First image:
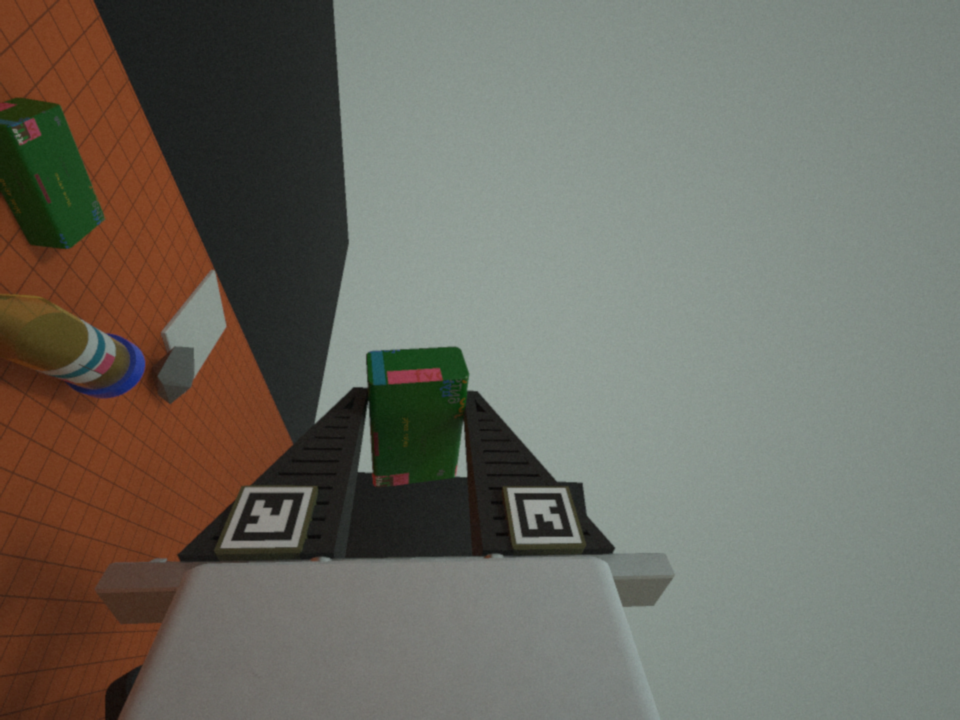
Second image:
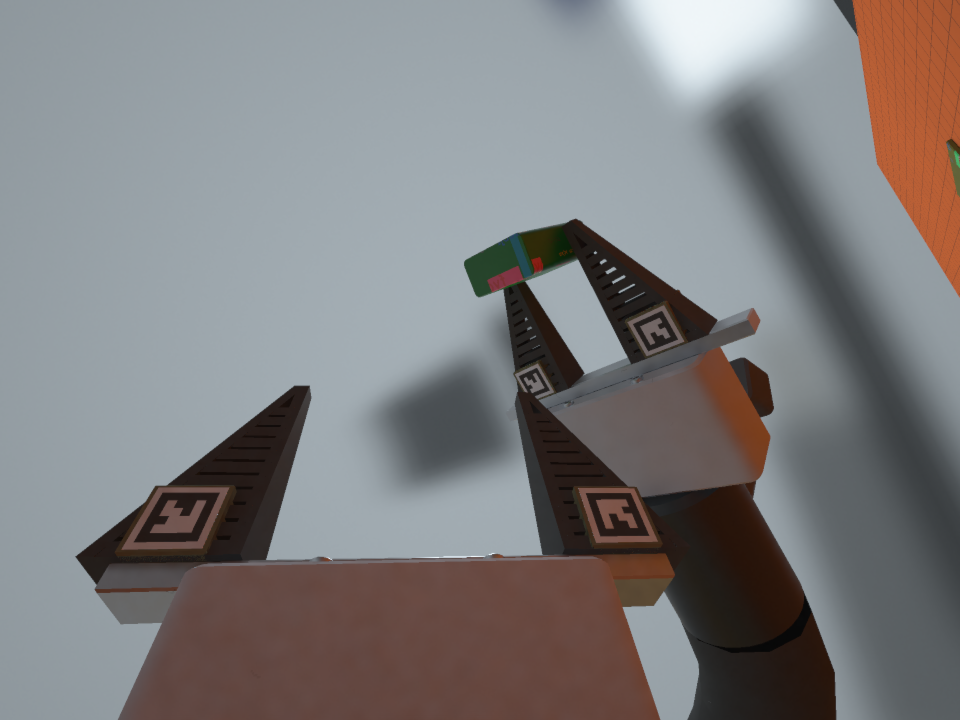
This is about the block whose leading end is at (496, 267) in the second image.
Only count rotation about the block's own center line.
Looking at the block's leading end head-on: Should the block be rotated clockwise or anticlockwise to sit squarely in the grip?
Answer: anticlockwise
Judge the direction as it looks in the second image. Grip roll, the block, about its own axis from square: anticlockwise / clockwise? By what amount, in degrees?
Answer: 8.7 degrees clockwise
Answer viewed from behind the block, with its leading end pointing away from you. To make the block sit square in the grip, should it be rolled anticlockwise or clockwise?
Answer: clockwise
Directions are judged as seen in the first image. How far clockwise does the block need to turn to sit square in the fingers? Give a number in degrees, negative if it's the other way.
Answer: +8.7
